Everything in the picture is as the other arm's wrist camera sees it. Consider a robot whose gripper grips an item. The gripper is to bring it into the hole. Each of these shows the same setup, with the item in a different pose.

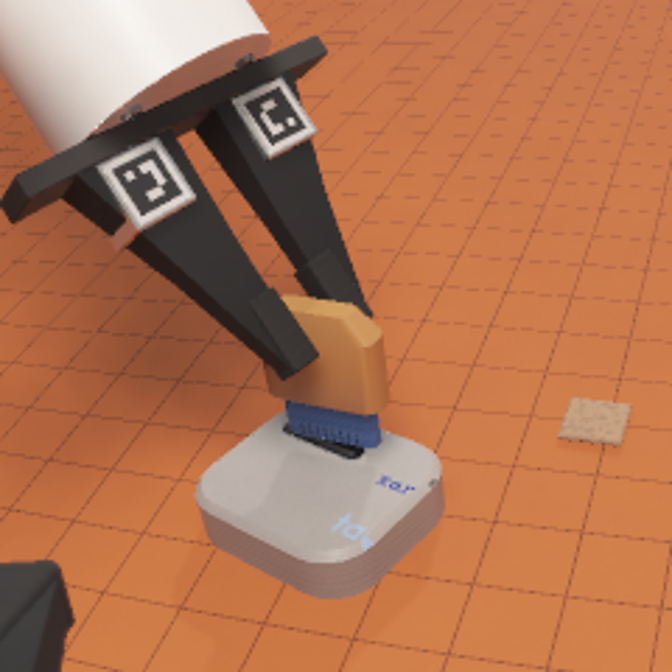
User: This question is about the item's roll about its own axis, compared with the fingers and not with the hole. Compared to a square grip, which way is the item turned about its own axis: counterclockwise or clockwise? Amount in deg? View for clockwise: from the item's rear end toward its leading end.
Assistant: 13.1 deg counterclockwise
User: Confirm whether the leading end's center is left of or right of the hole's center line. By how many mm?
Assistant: 3 mm right
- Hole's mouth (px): (322, 439)
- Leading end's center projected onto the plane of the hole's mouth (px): (337, 446)
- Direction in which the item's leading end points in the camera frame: [0.05, 0.81, 0.58]

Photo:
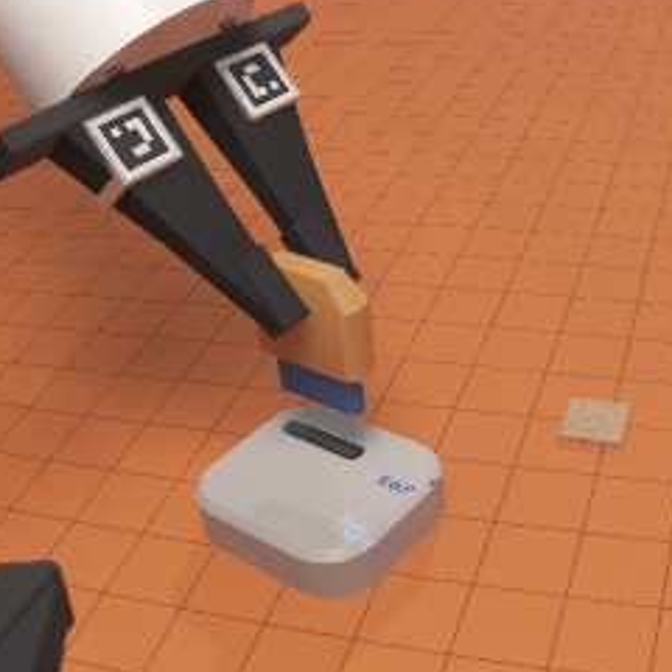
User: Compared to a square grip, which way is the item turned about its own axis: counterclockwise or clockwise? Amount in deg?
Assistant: 0.8 deg counterclockwise
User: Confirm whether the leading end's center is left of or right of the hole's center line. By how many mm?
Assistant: 2 mm right
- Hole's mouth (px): (322, 439)
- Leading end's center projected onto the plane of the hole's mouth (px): (330, 443)
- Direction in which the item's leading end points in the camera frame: [0.02, 0.79, 0.61]

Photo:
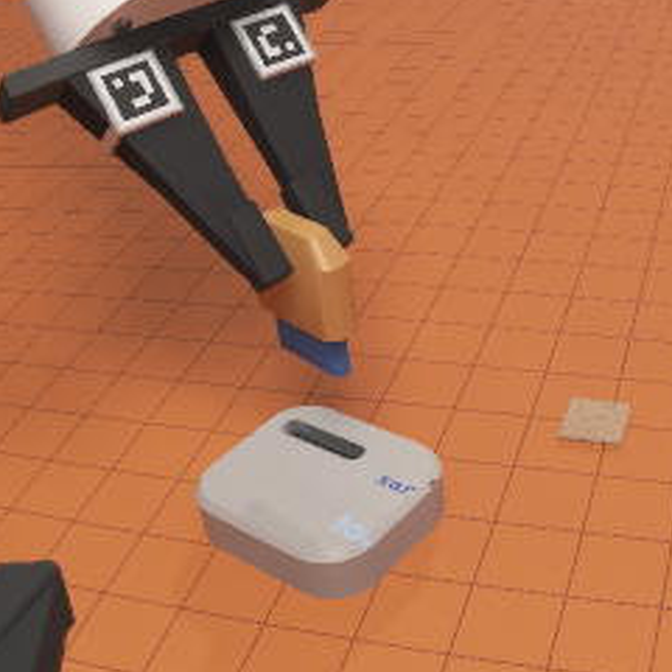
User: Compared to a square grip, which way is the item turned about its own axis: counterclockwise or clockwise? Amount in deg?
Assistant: 0.2 deg counterclockwise
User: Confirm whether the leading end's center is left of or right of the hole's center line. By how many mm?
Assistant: 2 mm right
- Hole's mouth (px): (322, 439)
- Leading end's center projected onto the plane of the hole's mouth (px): (326, 422)
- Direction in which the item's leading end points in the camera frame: [0.05, 0.81, 0.58]

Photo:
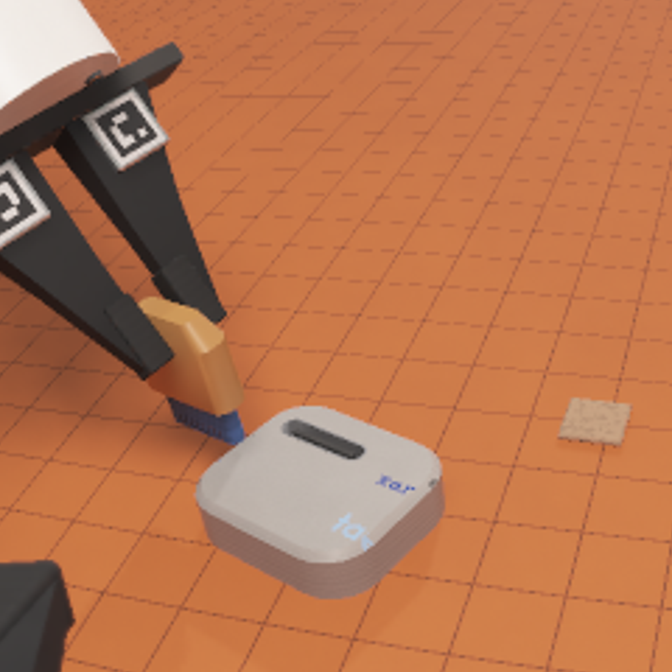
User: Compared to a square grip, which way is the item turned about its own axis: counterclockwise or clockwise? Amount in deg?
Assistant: 0.1 deg counterclockwise
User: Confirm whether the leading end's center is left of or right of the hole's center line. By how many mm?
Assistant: 27 mm left
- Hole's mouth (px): (322, 439)
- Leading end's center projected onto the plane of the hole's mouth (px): (211, 433)
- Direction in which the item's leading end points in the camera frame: [0.13, 0.78, 0.62]

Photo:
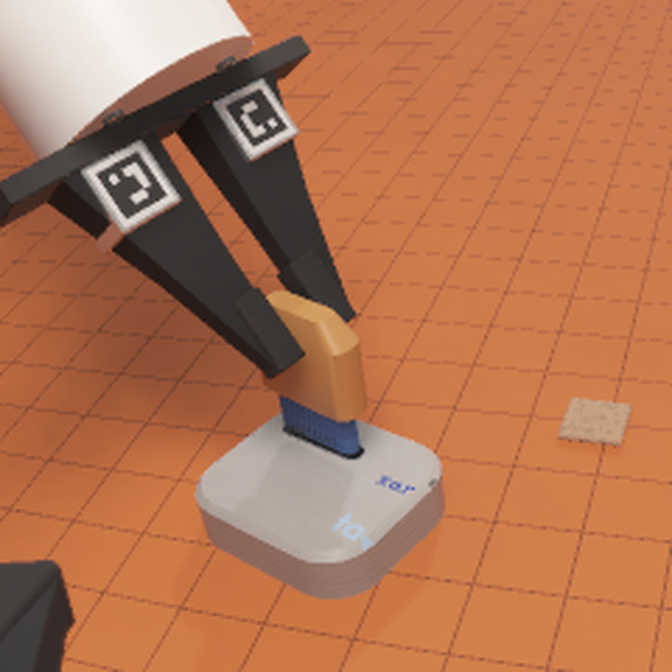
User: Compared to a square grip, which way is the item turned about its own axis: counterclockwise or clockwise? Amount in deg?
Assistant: 4.1 deg clockwise
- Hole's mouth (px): (322, 439)
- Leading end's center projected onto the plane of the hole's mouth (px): (323, 444)
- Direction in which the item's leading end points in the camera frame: [0.05, 0.81, 0.58]

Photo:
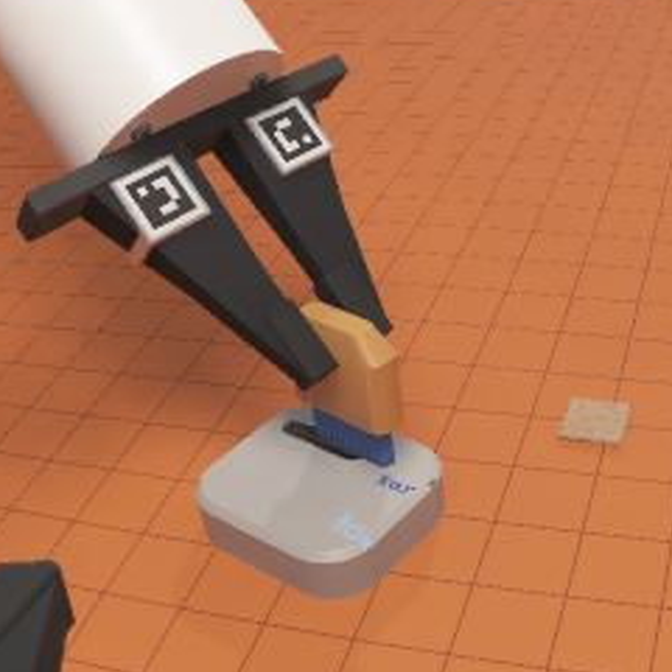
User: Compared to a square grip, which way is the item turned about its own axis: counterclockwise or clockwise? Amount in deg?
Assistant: 0.0 deg
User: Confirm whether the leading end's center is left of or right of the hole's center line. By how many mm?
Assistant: 8 mm right
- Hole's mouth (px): (322, 439)
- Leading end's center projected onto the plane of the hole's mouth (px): (356, 452)
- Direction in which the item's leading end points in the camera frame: [0.05, 0.82, 0.58]

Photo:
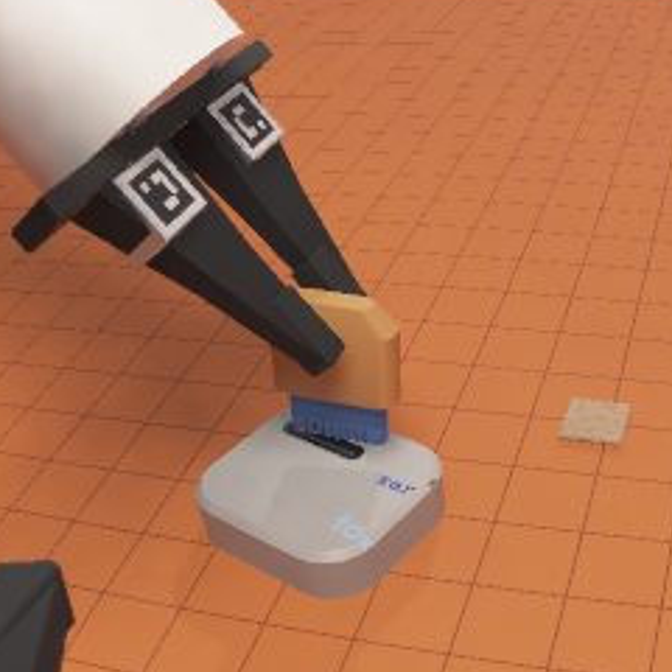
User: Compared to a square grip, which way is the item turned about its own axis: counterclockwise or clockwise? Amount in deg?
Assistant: 0.1 deg clockwise
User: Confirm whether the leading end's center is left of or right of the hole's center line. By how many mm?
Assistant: 4 mm right
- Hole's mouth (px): (322, 439)
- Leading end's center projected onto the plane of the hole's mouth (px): (342, 448)
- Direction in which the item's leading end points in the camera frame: [-0.03, 0.84, 0.55]

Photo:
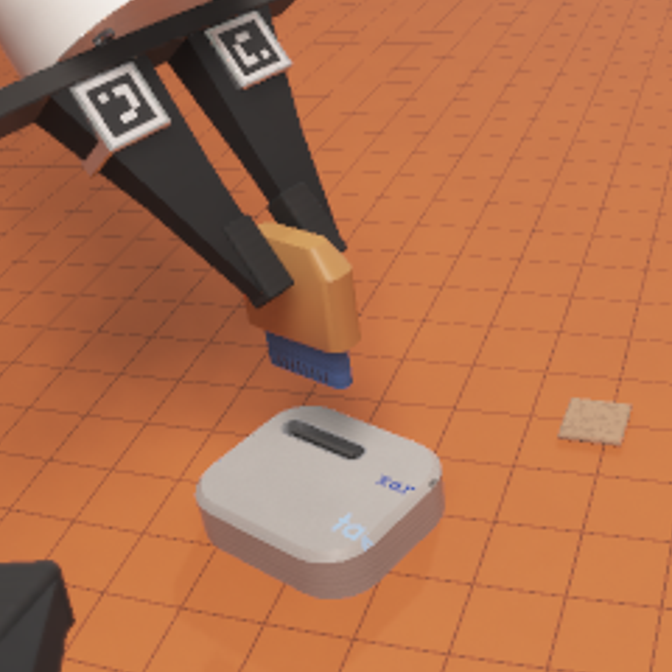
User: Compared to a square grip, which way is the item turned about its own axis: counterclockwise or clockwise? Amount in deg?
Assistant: 0.0 deg
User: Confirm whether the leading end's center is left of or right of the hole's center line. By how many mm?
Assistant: 0 mm
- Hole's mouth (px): (322, 439)
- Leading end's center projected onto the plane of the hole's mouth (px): (322, 439)
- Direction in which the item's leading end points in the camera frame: [0.05, 0.81, 0.58]
